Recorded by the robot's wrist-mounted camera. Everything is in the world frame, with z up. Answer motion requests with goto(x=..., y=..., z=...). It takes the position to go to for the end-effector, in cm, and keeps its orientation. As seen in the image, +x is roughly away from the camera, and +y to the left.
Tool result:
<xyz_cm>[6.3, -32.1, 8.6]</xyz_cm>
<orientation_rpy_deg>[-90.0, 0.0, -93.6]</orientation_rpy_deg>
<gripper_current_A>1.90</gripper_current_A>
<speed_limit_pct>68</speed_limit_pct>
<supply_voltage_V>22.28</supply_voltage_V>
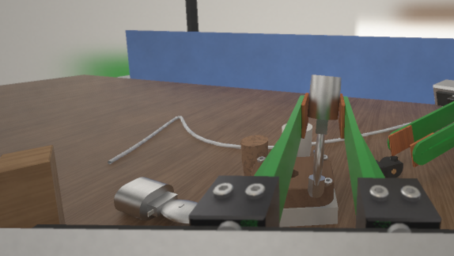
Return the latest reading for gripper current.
1.90 A

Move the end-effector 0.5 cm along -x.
goto(x=5.8, y=-32.1, z=8.6)
